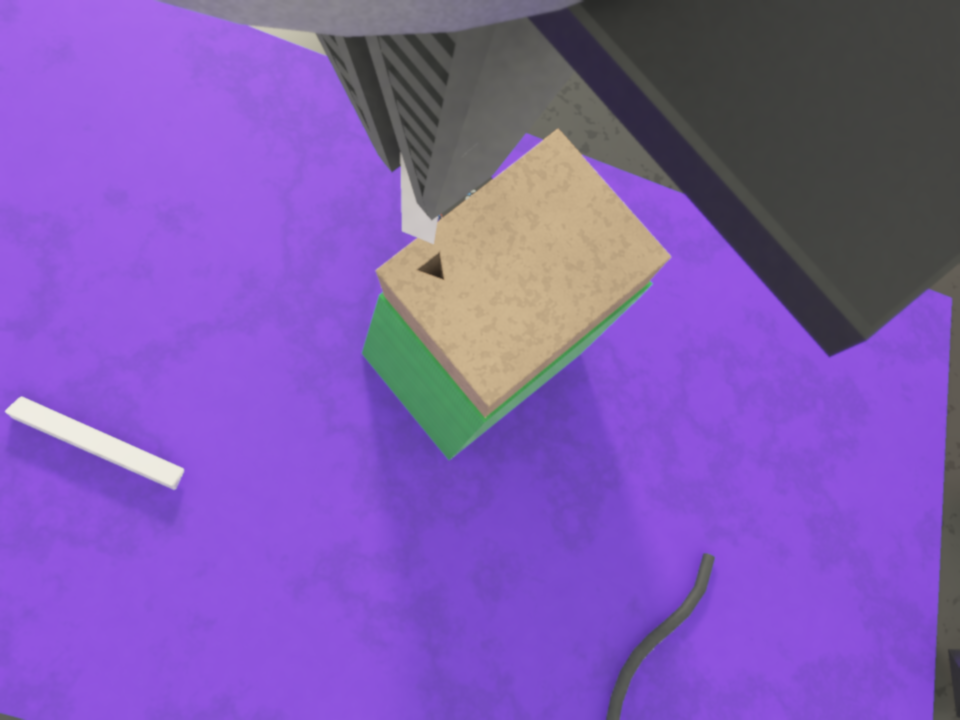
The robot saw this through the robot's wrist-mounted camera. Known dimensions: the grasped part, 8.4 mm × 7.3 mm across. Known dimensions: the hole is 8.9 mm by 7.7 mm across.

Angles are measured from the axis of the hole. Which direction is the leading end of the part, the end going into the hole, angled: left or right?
left

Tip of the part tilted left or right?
Left

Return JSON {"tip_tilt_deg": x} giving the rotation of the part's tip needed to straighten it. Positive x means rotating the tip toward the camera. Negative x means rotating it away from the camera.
{"tip_tilt_deg": 6}

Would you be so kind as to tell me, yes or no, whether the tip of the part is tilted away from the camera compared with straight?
Yes

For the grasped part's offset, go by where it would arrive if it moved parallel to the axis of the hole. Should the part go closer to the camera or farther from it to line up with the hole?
Farther

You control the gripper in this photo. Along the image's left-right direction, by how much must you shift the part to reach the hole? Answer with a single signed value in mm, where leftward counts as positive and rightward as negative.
-2.1 mm

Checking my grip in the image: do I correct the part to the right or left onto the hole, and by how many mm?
Right, 2.1 mm

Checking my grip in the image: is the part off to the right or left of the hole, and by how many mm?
Left, 2.1 mm
